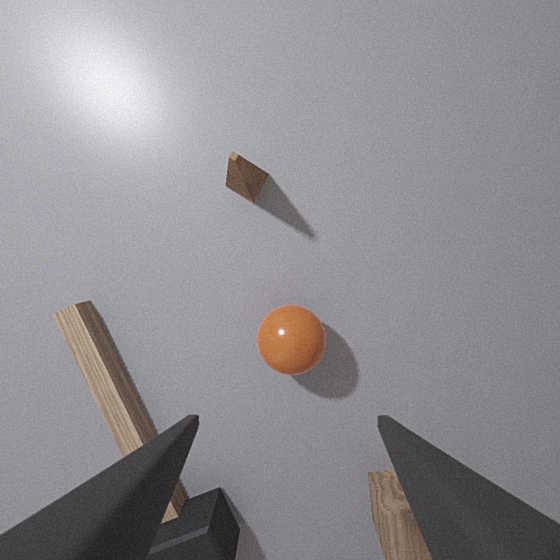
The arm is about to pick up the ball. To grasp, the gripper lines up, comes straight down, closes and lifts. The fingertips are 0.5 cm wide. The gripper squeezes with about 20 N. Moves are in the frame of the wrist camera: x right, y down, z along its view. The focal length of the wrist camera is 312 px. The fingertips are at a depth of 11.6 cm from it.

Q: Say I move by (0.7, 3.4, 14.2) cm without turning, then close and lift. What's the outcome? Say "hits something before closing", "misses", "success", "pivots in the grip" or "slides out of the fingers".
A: misses

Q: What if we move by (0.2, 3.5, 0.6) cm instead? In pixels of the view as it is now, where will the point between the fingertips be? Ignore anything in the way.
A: (291, 503)

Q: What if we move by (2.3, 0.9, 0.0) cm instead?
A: (349, 445)
